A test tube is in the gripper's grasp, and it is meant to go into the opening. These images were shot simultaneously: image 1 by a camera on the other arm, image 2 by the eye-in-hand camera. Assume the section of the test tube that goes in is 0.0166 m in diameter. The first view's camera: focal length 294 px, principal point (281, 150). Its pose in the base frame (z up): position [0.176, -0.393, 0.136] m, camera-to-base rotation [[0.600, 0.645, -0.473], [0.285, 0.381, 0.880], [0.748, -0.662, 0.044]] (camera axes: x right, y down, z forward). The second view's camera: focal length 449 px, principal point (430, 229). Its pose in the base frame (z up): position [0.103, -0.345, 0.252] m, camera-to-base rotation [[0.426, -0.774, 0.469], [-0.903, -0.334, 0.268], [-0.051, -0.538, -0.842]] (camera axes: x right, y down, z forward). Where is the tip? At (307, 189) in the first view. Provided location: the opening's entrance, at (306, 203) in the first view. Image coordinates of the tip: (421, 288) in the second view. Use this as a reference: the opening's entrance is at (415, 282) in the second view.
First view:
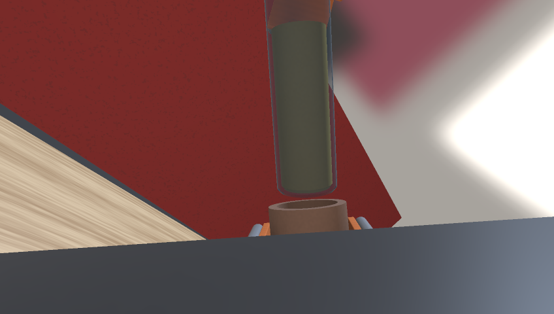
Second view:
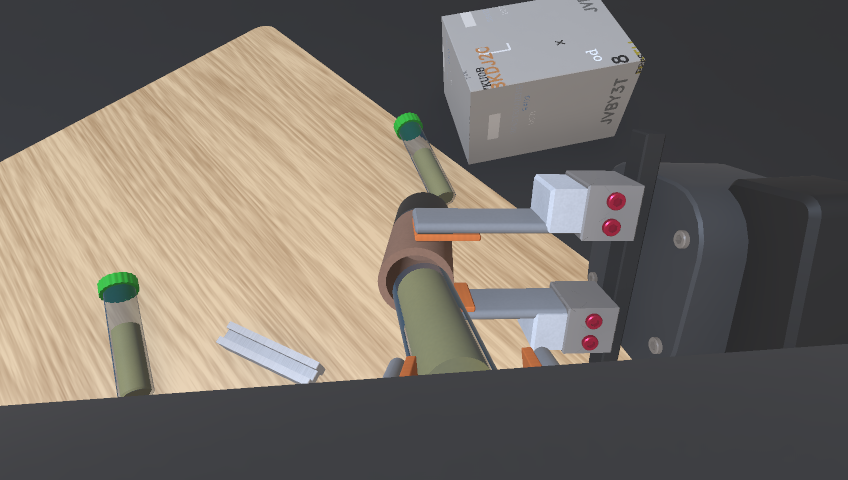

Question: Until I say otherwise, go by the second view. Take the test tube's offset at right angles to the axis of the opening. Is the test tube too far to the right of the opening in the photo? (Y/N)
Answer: Y

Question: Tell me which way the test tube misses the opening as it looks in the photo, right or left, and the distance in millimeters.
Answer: Right, 1.9 millimeters

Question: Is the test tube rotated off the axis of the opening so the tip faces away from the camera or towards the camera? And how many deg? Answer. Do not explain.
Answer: away, 3 degrees

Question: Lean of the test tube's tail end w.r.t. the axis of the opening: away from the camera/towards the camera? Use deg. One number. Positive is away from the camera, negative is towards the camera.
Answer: -3

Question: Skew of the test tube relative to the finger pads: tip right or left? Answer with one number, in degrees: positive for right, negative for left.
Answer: -12

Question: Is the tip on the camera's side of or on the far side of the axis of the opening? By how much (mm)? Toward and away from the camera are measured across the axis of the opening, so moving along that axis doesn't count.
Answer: camera's side, 0.5 mm

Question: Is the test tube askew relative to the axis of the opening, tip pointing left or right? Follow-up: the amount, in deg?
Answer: left, 12 degrees

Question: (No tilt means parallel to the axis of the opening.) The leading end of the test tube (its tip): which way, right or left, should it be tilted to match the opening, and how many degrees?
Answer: Right, 12°
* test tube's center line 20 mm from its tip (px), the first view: (303, 117)
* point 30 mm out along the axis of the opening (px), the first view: (297, 100)
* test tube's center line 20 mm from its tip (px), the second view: (435, 326)
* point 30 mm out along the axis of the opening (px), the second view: (408, 344)
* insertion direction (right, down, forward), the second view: [0.02, -0.35, 0.94]
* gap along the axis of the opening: 4.2 mm
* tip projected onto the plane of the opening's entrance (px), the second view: (422, 281)
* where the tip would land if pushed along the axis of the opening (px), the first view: (308, 204)

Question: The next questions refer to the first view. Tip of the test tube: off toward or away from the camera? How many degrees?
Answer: Away, 12°

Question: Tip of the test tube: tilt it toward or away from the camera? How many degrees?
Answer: Toward, 12°

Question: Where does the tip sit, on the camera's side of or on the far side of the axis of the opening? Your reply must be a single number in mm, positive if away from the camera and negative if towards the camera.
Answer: -1.9

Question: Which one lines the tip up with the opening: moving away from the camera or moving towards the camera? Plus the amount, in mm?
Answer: away, 1.9 mm
